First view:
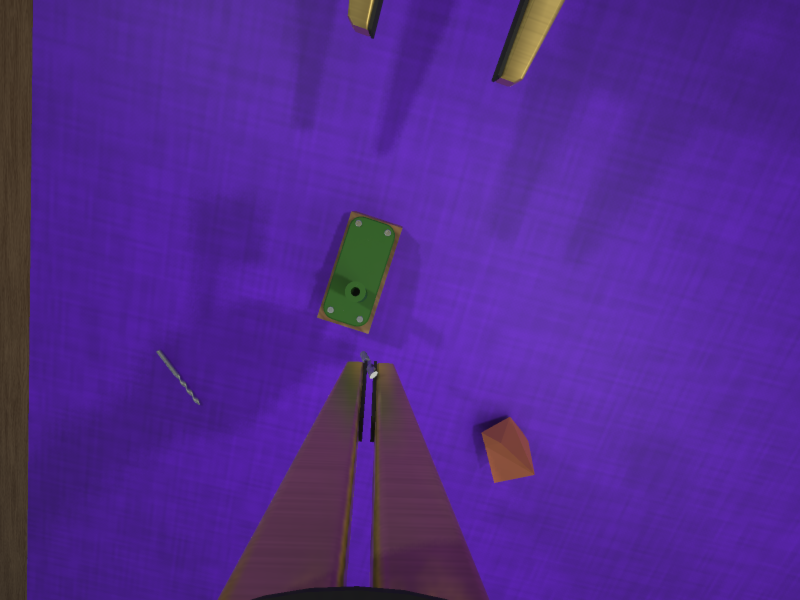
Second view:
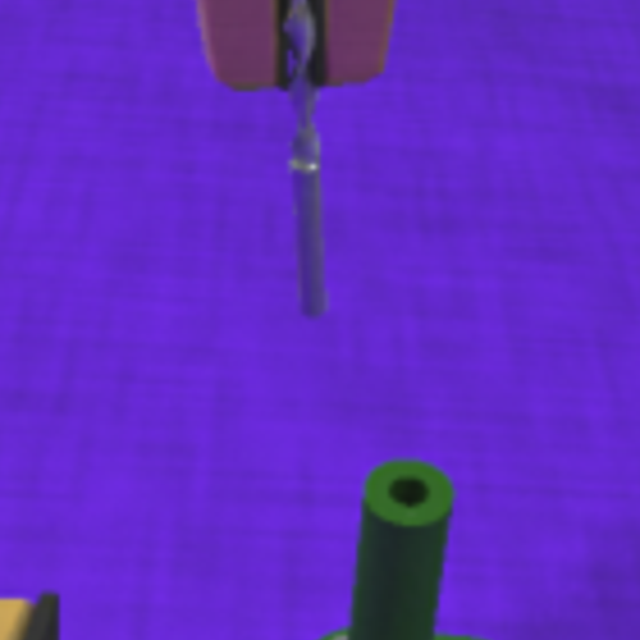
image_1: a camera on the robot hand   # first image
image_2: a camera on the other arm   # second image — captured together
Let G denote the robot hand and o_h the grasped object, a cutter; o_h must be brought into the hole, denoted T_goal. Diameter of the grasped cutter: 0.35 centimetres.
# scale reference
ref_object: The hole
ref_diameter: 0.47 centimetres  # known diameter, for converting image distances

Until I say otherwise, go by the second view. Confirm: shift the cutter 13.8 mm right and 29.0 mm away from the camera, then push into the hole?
Not yet. That move goes the wrong way. Tilt the cutter's rear end 5° right, pivoting on its leading end. Shift the cutter 13.8 mm right and 29.0 mm toward the camera. Then guide it straight in.
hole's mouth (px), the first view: (355, 291)
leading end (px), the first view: (363, 354)
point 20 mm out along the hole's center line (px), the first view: (353, 290)
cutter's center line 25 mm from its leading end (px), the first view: (367, 362)
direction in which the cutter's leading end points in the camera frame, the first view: [-0.14, 0.00, 0.99]
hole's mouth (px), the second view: (408, 491)
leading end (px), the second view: (312, 310)
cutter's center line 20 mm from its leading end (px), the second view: (306, 190)
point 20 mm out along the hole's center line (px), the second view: (424, 368)
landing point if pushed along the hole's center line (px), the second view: (312, 313)
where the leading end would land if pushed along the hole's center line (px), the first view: (363, 354)
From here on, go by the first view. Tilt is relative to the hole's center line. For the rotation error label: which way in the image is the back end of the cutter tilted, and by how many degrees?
Right, 5°
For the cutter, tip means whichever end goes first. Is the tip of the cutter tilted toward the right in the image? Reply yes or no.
no
